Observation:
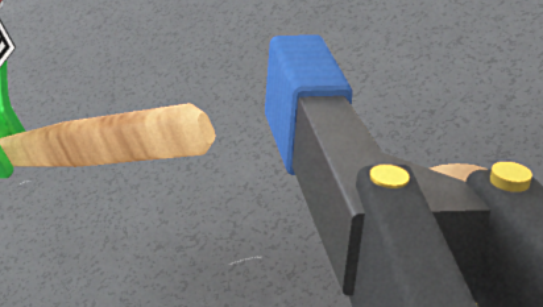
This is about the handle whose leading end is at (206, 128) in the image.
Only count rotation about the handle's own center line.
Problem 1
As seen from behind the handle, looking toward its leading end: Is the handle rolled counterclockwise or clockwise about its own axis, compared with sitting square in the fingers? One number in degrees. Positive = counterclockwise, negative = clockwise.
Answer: +11

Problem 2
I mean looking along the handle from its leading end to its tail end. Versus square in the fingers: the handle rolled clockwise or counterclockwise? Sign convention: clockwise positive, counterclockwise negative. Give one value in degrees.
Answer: +11
